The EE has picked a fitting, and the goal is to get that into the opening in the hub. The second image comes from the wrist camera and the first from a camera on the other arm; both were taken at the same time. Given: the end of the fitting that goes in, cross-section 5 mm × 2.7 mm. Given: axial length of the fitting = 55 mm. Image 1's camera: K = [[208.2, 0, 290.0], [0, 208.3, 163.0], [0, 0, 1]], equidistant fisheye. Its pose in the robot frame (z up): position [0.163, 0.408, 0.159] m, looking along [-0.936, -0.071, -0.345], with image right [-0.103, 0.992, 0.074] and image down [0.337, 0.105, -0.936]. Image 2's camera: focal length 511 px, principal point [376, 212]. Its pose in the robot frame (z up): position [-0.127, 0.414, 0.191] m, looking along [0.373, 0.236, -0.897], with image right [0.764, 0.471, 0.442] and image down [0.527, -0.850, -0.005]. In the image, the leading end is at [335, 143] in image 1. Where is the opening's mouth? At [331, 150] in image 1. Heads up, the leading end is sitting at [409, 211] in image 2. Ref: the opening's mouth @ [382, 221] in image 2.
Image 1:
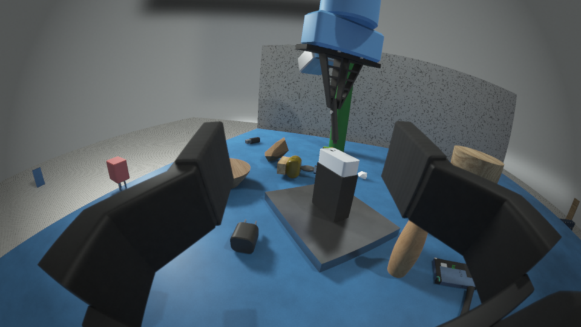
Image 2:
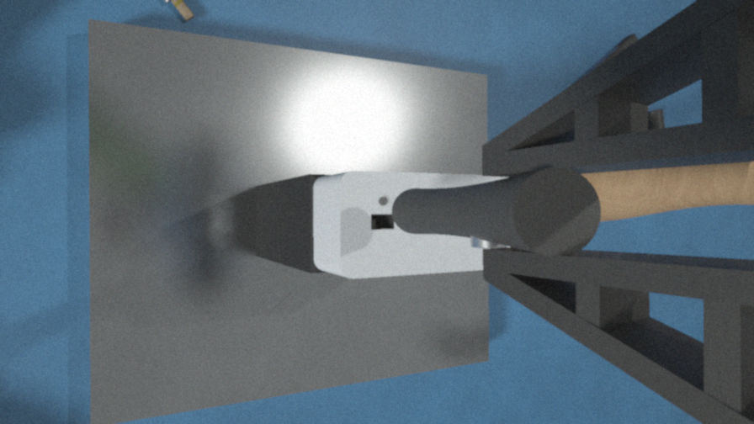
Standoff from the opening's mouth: 9.0 mm
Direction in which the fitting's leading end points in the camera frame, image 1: [0.04, 0.99, 0.13]
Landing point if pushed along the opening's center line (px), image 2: [389, 211]
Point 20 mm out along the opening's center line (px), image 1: [334, 134]
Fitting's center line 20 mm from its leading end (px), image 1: [334, 127]
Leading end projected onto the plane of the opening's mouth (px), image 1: [334, 150]
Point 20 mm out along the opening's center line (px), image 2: [431, 223]
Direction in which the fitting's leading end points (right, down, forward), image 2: [-0.21, 0.00, 0.98]
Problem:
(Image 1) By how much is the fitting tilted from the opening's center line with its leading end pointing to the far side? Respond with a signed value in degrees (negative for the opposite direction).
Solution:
-11
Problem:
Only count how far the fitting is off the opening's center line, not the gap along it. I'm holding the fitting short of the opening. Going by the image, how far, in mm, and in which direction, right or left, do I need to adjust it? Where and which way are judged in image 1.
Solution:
2.7 mm, left
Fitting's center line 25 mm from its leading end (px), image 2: [452, 211]
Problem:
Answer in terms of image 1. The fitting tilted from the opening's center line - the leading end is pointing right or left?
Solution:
Right
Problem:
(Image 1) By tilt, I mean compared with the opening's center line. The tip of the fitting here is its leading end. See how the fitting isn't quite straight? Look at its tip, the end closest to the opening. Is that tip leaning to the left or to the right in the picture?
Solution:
Right
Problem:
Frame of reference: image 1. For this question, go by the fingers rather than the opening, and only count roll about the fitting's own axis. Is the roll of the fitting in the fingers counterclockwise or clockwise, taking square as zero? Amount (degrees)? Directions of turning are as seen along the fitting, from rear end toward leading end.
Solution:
0°
